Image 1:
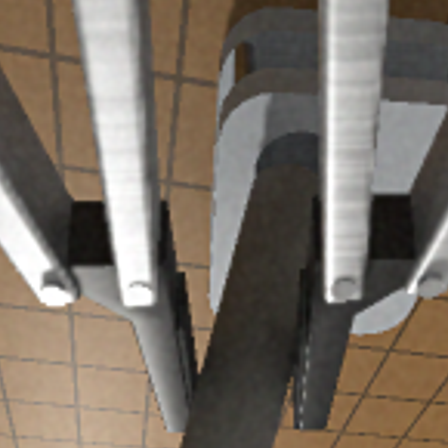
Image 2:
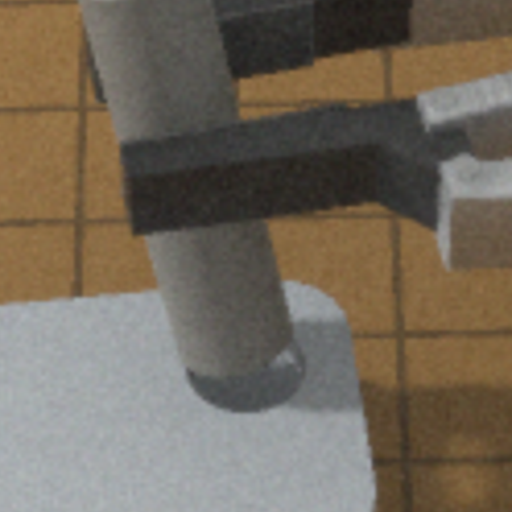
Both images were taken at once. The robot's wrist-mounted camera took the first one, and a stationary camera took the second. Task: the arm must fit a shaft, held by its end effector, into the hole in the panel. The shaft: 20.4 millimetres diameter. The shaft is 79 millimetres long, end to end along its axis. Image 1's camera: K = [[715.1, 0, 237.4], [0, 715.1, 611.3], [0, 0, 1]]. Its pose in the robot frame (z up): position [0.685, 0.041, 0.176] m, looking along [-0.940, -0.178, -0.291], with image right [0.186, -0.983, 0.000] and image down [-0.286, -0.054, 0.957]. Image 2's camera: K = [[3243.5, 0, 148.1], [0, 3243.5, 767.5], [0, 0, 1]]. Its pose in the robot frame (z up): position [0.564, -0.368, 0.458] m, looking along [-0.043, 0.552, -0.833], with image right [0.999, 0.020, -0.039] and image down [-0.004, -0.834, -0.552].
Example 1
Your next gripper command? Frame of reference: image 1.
Tilt the shaft's tail end 15° right and 8° toward the camera, pivoting on its tip. Move the shaft 0.9 mm right and 1.3 mm toward the camera. Then push it straight in.
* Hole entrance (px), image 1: [297, 172]
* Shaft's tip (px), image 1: [294, 190]
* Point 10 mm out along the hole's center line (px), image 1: [298, 205]
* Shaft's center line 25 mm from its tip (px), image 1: [269, 284]
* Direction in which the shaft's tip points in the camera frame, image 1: [0.24, -0.96, 0.13]
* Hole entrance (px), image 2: [246, 366]
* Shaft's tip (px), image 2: [237, 348]
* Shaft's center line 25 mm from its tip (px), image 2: [206, 231]
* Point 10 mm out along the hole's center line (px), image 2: [245, 328]
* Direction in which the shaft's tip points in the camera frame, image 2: [0.23, 0.70, 0.67]
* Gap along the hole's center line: 4.2 mm
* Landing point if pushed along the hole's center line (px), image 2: [238, 364]
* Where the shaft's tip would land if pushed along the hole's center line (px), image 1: [294, 177]
